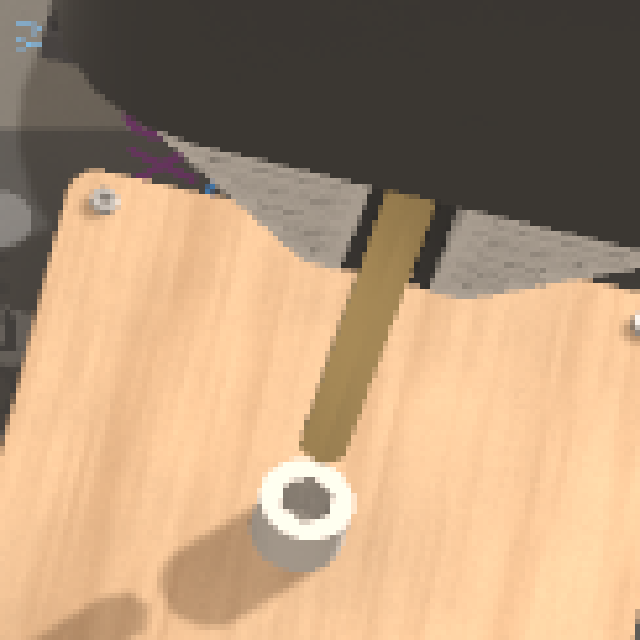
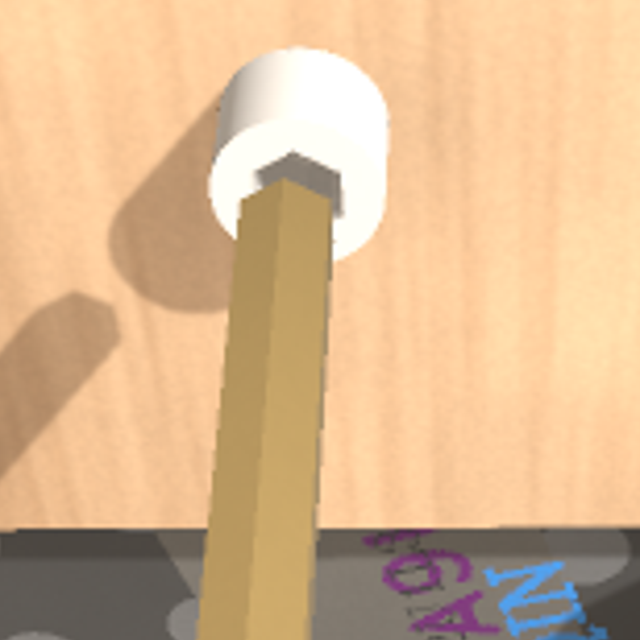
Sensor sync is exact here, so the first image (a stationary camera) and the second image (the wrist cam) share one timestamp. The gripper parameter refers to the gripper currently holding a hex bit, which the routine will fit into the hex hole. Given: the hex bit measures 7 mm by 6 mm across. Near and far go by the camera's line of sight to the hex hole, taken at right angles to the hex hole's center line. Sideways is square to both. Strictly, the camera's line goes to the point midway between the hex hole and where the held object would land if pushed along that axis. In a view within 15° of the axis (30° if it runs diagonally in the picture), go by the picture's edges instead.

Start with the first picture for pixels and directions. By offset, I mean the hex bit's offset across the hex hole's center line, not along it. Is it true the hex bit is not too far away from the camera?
No
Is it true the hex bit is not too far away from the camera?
No
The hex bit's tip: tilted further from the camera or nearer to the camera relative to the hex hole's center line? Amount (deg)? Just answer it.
further, 1°
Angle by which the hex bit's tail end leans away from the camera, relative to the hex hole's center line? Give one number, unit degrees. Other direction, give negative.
-1
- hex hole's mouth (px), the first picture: (307, 499)
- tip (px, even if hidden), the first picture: (323, 444)
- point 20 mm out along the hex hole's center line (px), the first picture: (333, 420)
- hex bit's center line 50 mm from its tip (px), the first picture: (394, 240)
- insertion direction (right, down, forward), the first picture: [0.01, 0.50, 0.86]
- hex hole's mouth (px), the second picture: (297, 194)
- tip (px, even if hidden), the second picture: (287, 216)
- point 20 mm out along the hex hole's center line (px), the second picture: (279, 386)
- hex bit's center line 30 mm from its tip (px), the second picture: (261, 550)
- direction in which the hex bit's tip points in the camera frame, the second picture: [0.00, -0.83, 0.56]
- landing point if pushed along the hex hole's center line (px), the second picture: (294, 146)
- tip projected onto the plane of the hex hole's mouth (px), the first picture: (313, 474)
